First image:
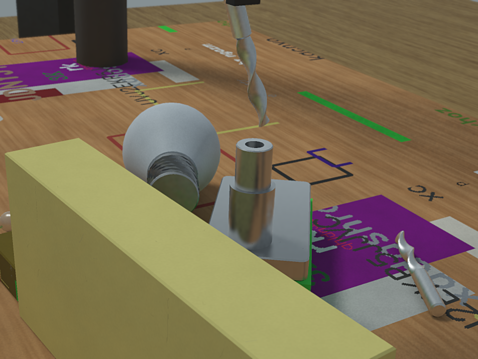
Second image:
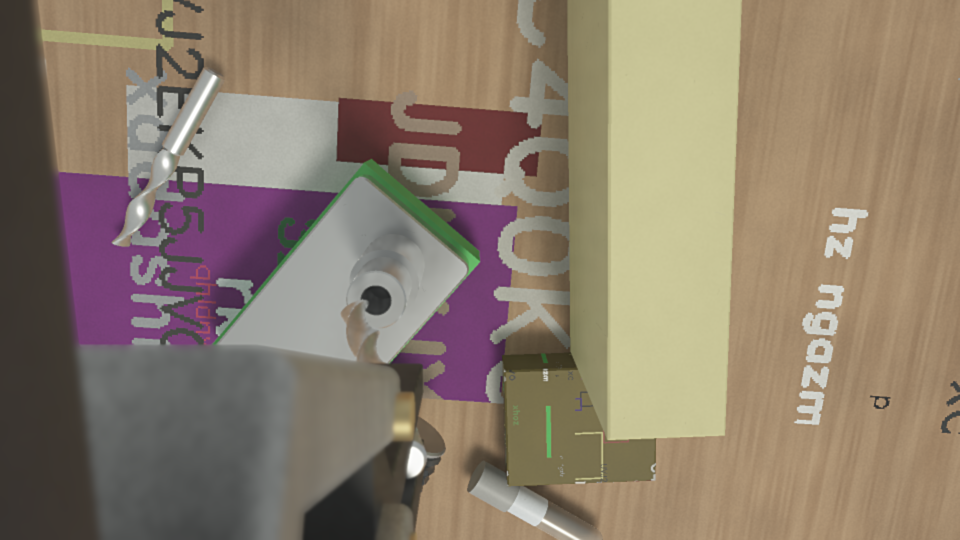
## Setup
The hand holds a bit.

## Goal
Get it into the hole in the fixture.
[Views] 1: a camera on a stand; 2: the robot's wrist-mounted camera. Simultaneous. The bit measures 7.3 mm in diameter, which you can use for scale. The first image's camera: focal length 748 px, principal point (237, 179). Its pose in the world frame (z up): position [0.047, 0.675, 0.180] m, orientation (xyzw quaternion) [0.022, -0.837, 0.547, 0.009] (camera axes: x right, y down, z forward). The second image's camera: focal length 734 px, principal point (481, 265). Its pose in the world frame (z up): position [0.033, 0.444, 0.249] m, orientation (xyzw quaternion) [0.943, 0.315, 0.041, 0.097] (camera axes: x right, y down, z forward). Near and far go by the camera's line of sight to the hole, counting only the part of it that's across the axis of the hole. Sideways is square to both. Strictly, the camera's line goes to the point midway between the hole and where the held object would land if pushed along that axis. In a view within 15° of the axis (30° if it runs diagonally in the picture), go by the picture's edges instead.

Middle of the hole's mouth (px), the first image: (254, 144)
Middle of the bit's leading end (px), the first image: (264, 123)
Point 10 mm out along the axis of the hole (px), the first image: (255, 121)
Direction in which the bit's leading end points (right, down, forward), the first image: [0.24, 0.86, 0.44]
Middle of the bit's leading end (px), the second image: (354, 308)
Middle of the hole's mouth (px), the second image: (376, 300)
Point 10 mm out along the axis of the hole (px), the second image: (370, 311)
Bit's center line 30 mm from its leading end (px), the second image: (372, 362)
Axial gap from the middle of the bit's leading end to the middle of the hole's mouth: 8.5 mm
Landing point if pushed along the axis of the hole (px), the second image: (359, 299)
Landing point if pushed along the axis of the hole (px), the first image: (263, 142)

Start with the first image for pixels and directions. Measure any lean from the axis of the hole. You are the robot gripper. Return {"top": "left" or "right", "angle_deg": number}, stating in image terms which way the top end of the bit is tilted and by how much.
{"top": "left", "angle_deg": 15.8}

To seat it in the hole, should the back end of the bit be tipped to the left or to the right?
right

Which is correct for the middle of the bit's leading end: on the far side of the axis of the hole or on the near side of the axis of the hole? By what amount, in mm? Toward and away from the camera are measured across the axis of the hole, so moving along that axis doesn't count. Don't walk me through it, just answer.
Far side, 2.3 mm

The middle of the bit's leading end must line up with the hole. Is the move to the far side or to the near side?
Near side

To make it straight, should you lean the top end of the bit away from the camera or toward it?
away

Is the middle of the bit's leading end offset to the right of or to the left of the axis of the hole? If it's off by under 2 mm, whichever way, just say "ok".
Right

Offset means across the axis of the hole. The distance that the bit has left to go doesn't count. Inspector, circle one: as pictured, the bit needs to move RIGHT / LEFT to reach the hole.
Left

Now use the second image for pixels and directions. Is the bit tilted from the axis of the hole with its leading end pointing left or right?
Left

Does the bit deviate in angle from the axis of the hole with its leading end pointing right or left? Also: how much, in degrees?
Left, 16.3 degrees
